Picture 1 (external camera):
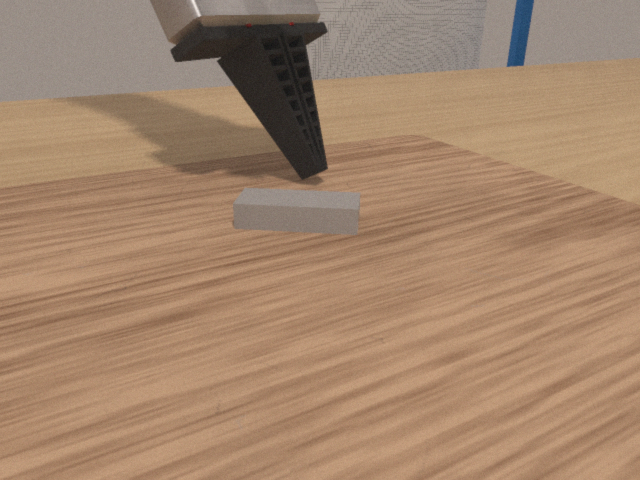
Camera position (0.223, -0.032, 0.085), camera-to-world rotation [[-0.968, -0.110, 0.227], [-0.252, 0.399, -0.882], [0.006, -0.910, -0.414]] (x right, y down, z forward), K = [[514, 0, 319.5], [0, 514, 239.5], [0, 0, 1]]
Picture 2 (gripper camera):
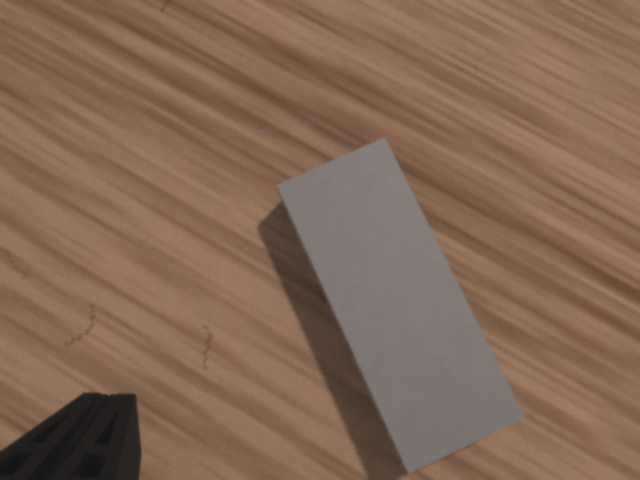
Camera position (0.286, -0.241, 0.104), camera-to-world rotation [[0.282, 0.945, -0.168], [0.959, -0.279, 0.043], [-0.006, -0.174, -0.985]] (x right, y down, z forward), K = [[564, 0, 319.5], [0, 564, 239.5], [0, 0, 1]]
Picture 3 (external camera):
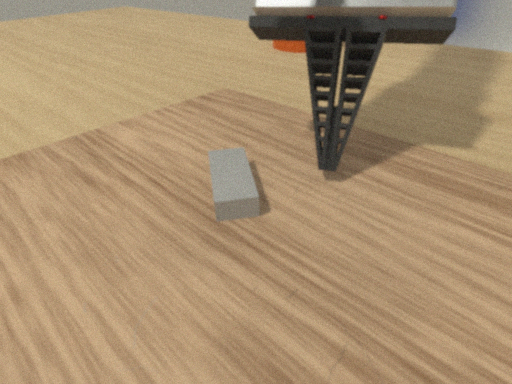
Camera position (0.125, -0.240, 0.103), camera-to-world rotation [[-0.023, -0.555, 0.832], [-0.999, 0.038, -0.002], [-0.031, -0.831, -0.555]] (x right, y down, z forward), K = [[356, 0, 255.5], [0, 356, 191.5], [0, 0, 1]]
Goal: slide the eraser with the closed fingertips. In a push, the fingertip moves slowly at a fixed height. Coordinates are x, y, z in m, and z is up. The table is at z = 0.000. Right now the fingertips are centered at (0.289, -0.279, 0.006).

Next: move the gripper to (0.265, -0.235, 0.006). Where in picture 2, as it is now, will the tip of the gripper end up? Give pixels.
(324, 215)

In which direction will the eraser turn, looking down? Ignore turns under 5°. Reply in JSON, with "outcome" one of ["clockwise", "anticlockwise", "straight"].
{"outcome": "clockwise"}

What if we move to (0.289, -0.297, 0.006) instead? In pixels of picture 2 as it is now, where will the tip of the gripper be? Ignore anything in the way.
(7, 455)
